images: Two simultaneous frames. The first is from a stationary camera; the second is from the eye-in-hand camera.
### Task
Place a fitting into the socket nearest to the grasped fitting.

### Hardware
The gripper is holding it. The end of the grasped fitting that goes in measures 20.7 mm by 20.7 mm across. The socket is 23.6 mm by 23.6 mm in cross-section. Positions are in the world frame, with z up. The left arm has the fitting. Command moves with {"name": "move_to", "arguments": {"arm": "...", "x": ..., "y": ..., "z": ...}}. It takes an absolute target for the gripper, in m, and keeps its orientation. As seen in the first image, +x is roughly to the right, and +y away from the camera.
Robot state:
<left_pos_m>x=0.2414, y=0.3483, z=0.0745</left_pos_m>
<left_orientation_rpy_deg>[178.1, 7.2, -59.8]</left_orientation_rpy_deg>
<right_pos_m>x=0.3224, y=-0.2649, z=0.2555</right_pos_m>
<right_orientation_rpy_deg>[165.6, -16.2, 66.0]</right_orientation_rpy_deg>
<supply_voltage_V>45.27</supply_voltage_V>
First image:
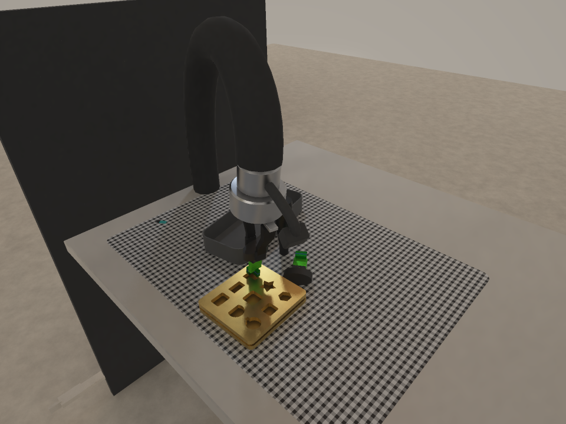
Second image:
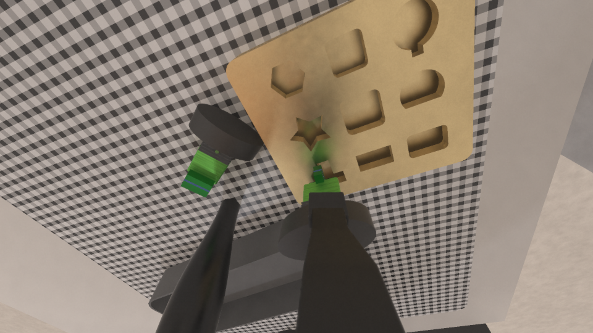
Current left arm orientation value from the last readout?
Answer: [178.1, 7.2, -59.8]
